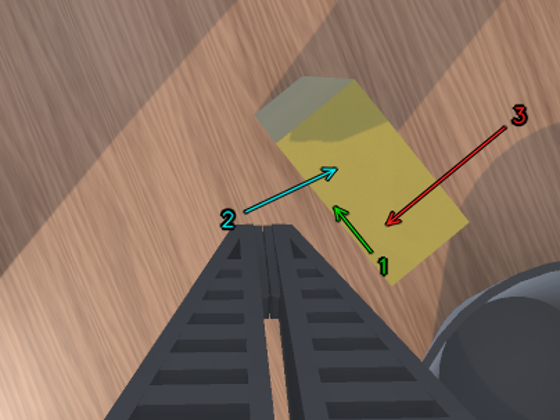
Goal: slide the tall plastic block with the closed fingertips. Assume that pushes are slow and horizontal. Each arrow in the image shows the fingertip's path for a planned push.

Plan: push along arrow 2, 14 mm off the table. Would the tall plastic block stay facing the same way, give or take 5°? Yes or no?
No
